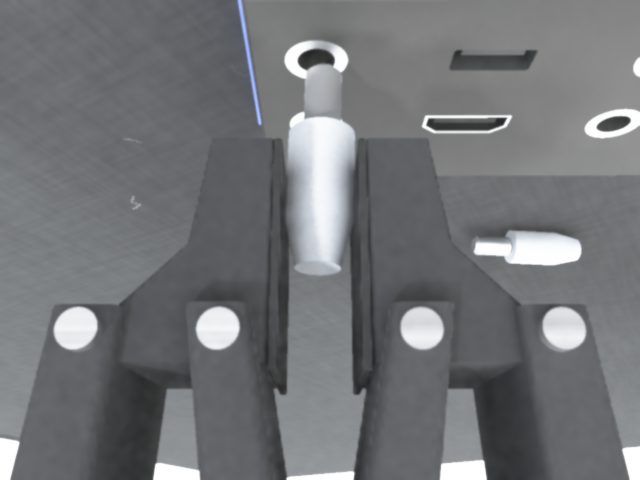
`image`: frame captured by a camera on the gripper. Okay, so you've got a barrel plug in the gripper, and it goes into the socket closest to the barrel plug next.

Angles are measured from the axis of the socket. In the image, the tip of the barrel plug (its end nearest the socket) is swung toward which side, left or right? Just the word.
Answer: right

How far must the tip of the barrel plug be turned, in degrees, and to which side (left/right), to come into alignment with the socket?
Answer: 2 degrees, left

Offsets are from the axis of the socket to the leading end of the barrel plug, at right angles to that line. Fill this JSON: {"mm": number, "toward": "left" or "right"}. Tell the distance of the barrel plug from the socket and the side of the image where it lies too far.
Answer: {"mm": 1, "toward": "right"}

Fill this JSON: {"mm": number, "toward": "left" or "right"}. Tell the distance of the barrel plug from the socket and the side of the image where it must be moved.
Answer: {"mm": 1, "toward": "left"}

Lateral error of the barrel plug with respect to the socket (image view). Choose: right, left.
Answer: Right
